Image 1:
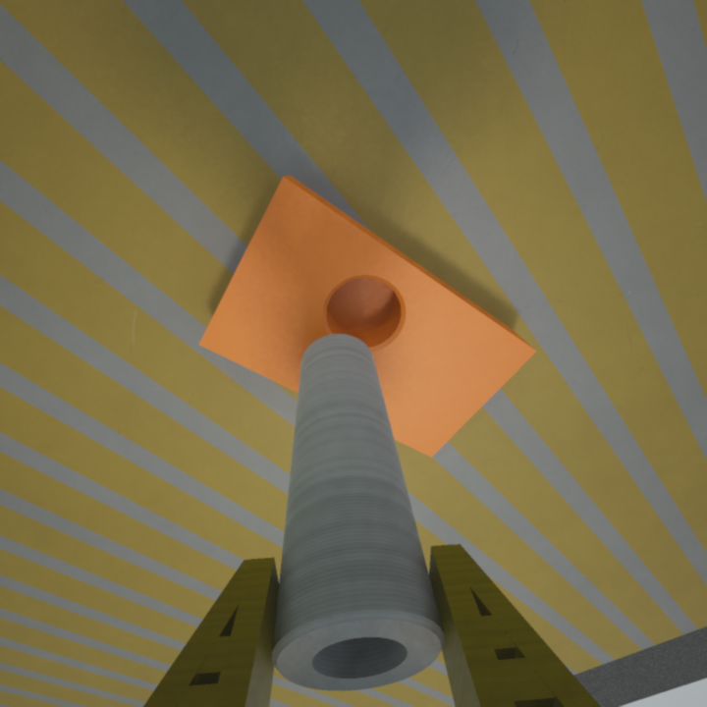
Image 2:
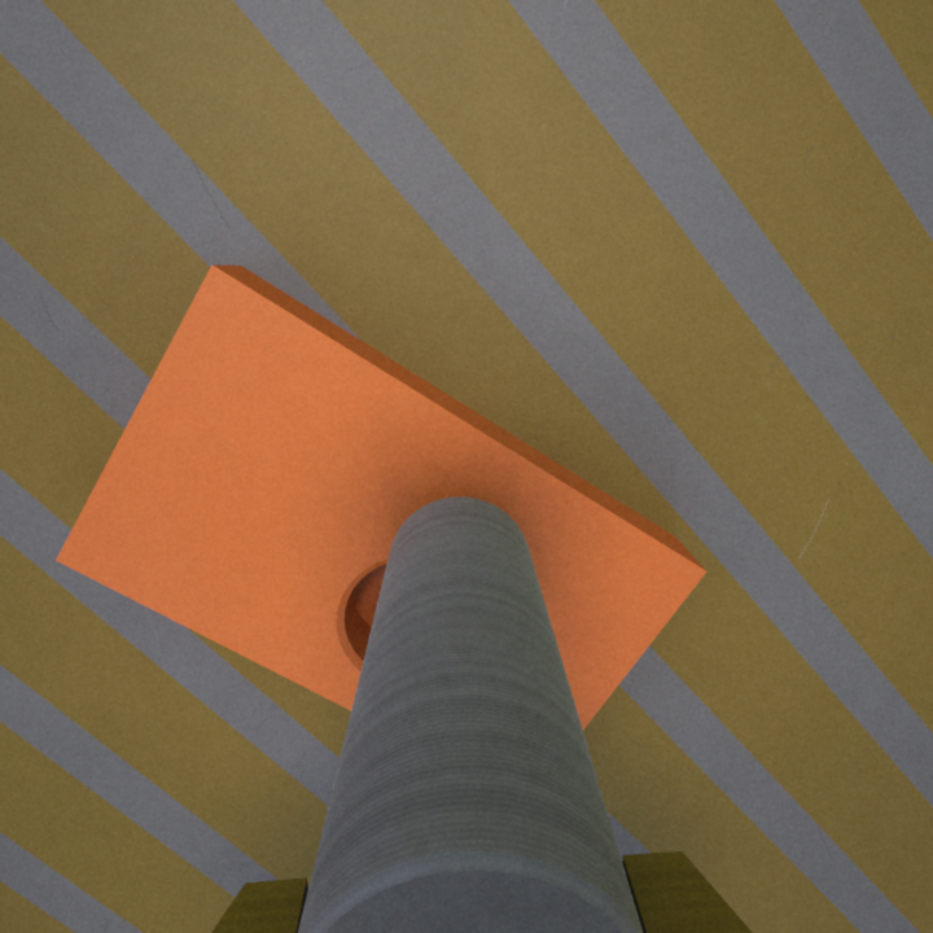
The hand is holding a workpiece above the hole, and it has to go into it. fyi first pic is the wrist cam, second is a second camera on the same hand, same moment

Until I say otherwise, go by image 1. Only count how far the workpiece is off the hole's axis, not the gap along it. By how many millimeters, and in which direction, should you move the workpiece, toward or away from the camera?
13.0 mm toward the camera
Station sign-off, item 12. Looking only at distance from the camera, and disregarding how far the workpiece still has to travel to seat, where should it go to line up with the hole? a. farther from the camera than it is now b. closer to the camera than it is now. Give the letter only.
b
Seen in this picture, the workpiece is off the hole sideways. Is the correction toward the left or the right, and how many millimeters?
Toward the right, 9.7 mm
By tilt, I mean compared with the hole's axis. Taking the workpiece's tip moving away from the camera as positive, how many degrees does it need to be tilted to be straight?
2°
